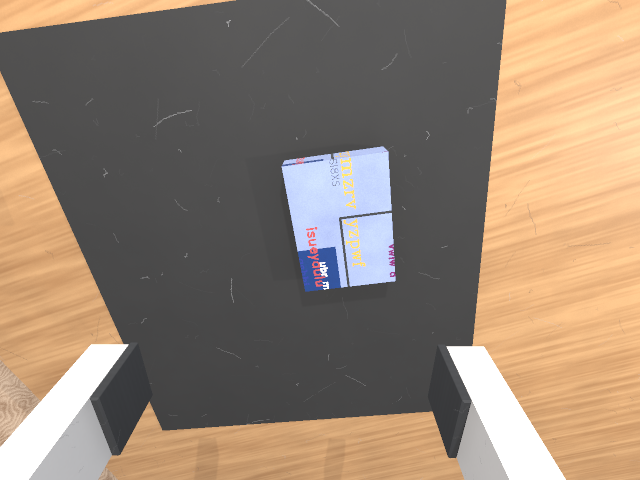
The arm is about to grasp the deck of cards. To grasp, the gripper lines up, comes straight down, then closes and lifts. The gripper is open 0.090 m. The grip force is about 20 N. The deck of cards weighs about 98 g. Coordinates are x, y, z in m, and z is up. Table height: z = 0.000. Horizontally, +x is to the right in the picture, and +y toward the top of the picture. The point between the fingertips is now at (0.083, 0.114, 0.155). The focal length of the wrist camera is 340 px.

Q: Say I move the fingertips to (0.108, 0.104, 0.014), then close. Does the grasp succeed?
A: Yes
